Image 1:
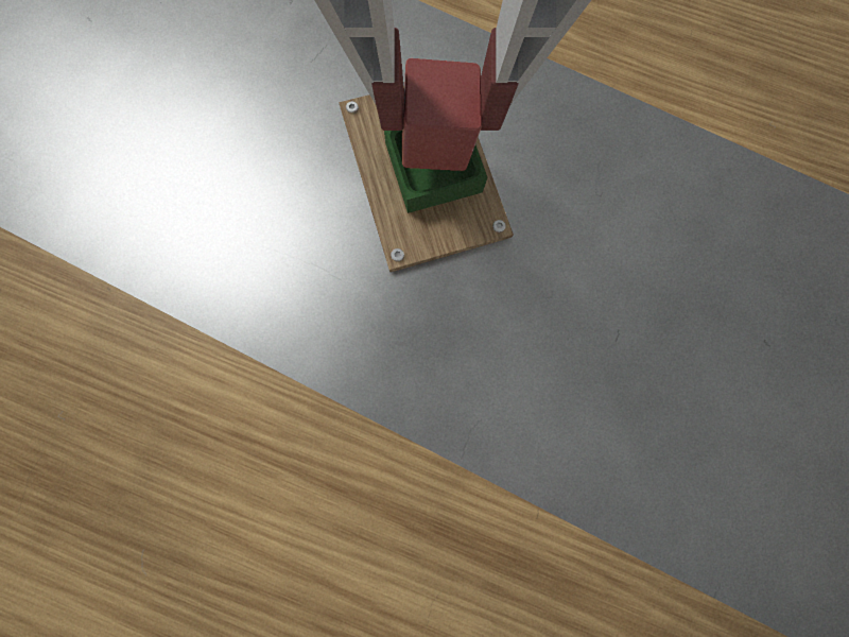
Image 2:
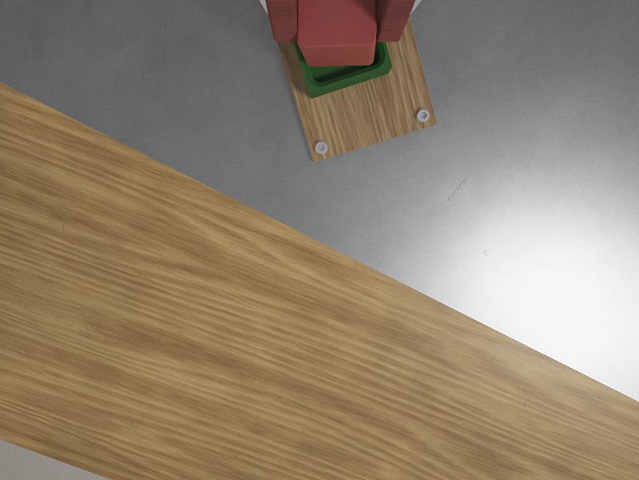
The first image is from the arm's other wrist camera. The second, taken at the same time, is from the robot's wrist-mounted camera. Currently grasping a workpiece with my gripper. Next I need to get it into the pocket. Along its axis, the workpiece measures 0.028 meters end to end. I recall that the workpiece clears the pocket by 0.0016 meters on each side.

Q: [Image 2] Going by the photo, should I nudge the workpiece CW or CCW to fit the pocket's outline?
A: Nudge it 17.1° CCW.
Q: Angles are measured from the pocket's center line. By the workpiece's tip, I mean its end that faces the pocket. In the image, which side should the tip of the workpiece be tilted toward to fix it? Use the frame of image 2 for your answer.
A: Left
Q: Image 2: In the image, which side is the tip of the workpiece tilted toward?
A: Right
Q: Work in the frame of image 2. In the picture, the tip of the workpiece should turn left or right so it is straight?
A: left
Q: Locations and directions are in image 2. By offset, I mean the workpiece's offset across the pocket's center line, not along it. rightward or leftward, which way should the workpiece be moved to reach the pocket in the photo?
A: leftward
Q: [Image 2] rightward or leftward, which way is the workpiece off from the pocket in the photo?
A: rightward
